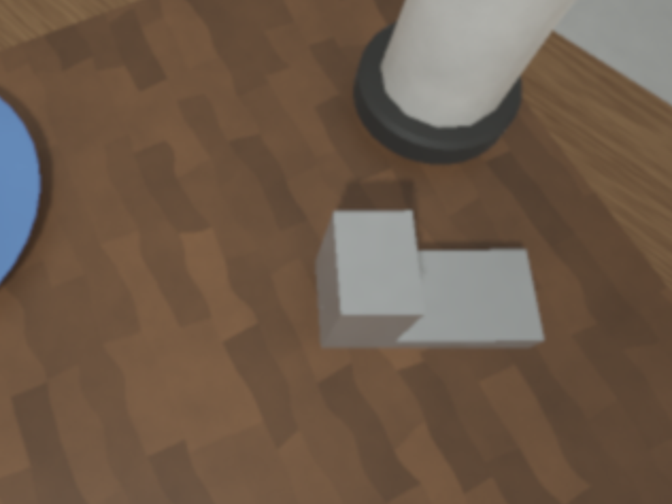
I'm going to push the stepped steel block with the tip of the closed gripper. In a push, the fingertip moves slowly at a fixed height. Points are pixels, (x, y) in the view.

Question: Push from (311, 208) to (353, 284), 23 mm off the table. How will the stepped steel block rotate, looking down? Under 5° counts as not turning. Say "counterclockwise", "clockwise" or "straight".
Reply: counterclockwise
